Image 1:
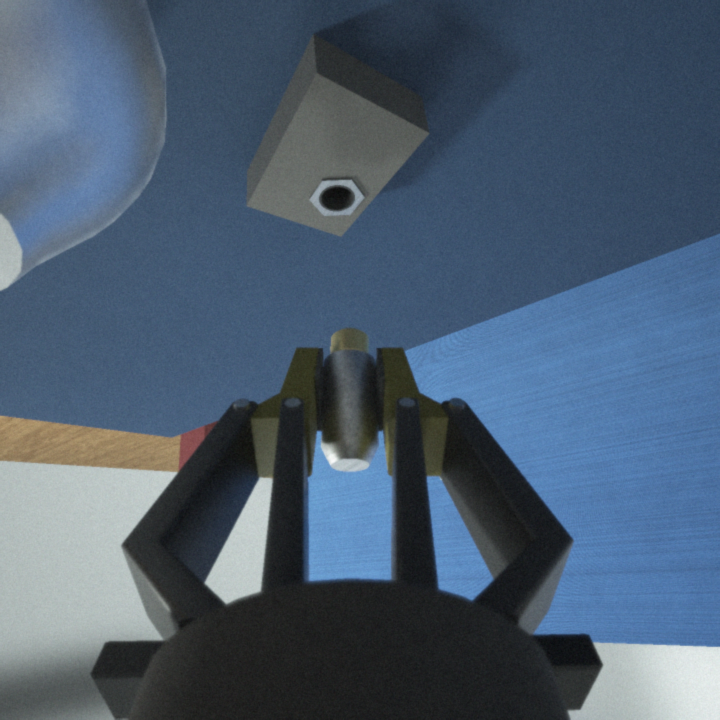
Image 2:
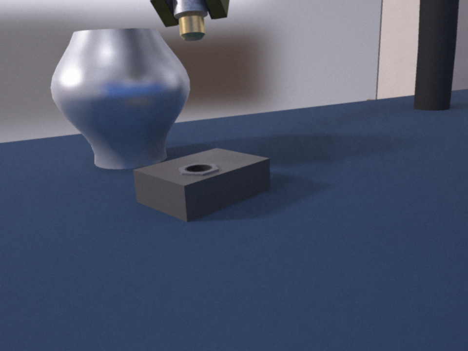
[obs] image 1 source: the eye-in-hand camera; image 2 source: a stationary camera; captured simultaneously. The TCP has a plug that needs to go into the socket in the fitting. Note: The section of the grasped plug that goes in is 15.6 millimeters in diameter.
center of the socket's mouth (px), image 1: (337, 198)
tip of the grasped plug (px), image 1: (349, 335)
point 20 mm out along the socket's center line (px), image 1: (340, 230)
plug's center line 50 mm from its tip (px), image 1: (350, 450)
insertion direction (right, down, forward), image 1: [-0.09, -0.92, 0.38]
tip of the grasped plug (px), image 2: (193, 39)
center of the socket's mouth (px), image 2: (198, 168)
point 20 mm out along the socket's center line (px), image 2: (196, 138)
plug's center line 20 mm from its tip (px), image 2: (190, 5)
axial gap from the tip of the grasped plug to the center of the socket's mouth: 8.04 cm
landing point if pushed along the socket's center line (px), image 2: (201, 164)
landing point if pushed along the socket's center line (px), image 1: (335, 186)

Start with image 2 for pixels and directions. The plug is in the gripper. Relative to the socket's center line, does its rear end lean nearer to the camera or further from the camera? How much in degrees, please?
further, 10.6 degrees

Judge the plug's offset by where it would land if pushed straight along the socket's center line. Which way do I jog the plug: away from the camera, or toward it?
toward

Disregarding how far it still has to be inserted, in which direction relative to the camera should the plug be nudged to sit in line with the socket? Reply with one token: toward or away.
toward

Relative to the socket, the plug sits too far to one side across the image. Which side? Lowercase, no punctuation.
right

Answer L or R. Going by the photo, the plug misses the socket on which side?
R

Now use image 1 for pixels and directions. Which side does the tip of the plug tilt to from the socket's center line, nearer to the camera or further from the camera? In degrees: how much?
further, 9.8 degrees

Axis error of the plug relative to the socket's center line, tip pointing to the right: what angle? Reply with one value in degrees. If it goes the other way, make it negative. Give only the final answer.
4.4

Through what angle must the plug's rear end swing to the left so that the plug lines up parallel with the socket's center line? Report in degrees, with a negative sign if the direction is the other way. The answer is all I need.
-4.4
